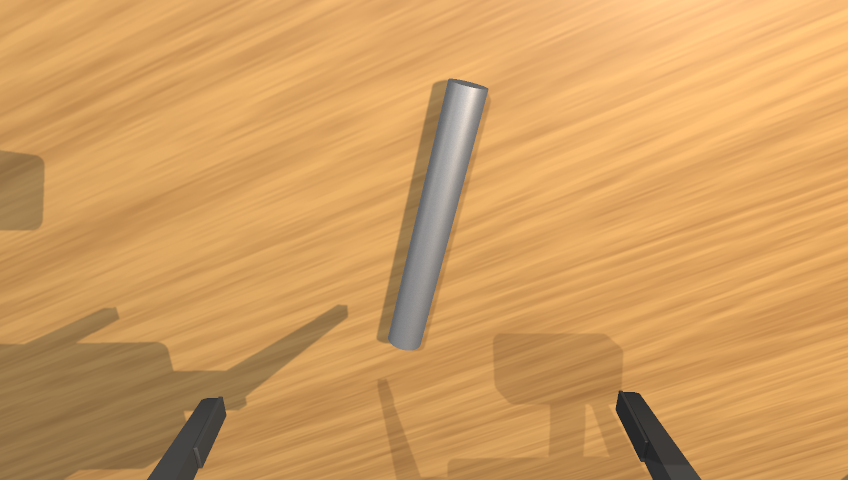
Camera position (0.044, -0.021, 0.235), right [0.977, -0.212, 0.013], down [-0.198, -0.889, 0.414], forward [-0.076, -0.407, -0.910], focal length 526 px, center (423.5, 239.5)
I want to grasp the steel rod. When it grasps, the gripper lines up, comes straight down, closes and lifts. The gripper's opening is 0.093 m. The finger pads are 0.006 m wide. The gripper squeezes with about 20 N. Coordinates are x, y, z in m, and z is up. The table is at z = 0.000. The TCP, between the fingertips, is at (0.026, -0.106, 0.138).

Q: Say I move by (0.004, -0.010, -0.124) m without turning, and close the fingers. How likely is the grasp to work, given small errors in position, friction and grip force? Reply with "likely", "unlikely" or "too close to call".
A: unlikely
